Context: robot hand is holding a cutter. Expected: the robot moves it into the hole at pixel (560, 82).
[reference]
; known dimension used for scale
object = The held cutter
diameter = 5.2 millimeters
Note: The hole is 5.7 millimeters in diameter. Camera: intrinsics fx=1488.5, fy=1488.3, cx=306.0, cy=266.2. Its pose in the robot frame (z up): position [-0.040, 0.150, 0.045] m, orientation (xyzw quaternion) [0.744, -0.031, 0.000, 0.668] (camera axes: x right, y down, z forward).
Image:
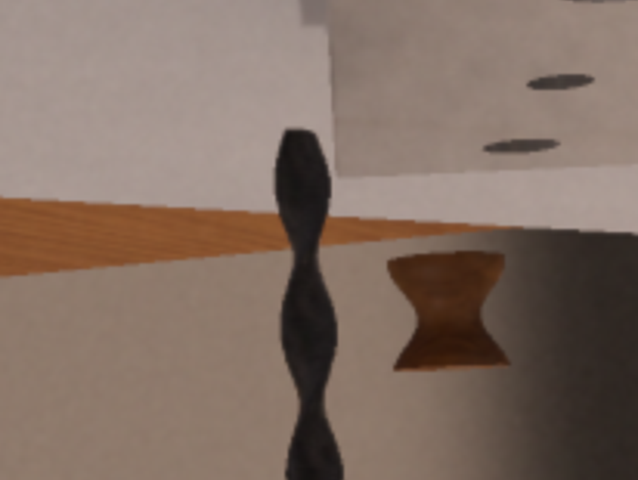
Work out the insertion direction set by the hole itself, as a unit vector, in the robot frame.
[0.00, 0.00, -1.00]

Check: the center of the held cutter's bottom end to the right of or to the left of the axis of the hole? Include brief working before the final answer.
Leading end at (300, 132), hole at (560, 82)
Gap along the axis ≈ 1.4 mm
Pushed straight in, it lands at (299, 117)
Its miss has a component of 261.7 px to the left
Scale that way ≈ 11.48 px/mm
Offset = 261.7 / 11.48 = 22.8 mm
Answer: Left

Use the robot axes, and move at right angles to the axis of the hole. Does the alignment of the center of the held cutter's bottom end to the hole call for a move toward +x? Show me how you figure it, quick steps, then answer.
Move to the right ≈ 22.8 mm, along [1.00, 0.04, 0.00]
Move further from the camera ≈ -7.9 mm, along [0.04, -1.00, 0.00]
x: 22.8 × 1.0 + -7.9 × 0.04 = 22.5 mm
Answer: Yes

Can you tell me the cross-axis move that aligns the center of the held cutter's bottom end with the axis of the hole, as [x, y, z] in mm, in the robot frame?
[22.4, 8.9, 0.0]

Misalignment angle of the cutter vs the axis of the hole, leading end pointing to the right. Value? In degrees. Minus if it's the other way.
0

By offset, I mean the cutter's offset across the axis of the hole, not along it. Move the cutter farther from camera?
No

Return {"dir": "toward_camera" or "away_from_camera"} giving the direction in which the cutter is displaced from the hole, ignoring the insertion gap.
{"dir": "away_from_camera"}
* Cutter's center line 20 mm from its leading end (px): (309, 353)
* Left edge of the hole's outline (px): (526, 84)
